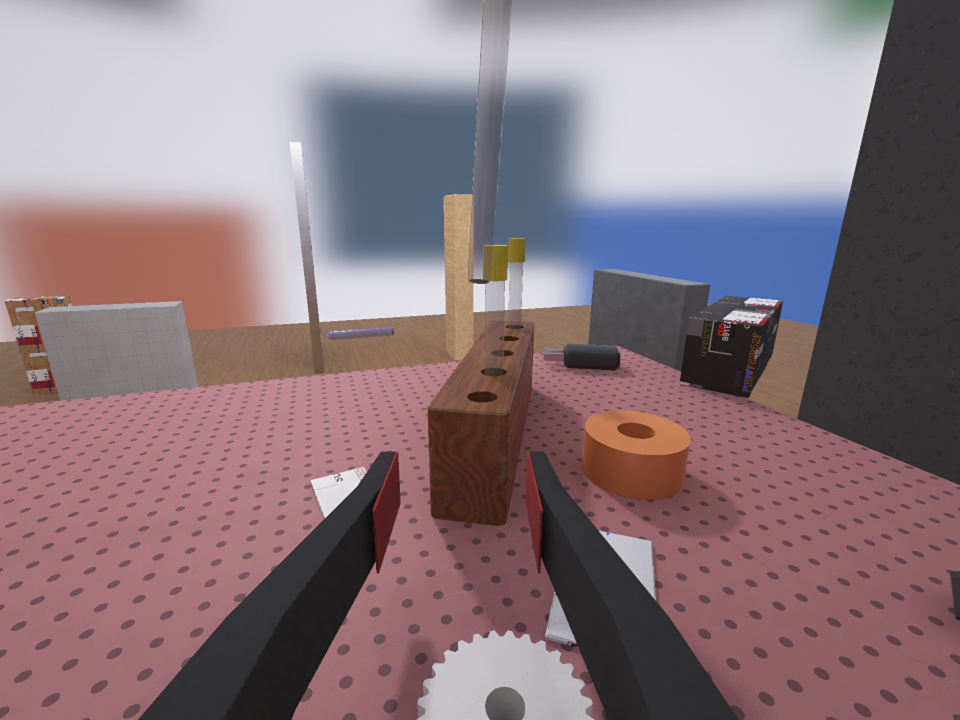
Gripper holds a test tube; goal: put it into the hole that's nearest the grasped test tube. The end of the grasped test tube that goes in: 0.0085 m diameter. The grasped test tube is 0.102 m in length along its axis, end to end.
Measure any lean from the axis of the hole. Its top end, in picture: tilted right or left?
right

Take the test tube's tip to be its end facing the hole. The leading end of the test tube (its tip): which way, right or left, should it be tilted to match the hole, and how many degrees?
Right, 3.6°

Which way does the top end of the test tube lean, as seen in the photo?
Right

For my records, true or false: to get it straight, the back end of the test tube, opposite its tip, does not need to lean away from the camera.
False

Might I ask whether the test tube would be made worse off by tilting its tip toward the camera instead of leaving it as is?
No

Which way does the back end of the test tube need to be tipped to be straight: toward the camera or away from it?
The back end needs to be tipped away from the camera.

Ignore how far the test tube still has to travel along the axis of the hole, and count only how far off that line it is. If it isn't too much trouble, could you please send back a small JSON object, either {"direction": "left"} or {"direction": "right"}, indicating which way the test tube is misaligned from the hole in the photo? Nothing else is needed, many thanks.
{"direction": "left"}

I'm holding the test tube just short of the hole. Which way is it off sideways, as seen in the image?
Left.

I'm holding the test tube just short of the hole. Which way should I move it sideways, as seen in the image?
Right.
